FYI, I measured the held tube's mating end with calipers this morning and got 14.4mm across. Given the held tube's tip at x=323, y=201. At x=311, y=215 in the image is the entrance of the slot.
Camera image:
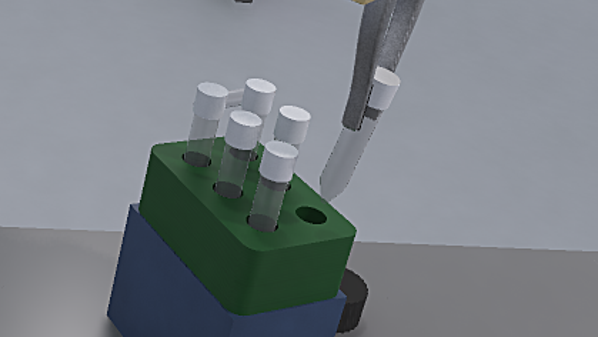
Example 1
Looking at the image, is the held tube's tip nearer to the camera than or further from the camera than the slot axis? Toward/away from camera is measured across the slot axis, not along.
Nearer

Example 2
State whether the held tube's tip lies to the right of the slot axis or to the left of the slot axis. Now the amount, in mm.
Right, 4.3 mm

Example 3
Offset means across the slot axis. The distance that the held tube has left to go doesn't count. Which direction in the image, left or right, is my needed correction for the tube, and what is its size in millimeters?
Left, 4.3 mm

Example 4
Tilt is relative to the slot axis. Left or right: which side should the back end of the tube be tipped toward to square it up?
Left

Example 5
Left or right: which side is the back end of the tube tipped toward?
Right
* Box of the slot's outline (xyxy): [295, 206, 326, 224]
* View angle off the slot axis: 60.8°
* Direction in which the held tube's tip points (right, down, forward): [-0.28, 0.83, 0.48]
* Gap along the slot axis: 15.1 mm
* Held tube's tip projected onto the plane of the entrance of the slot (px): x=316, y=225
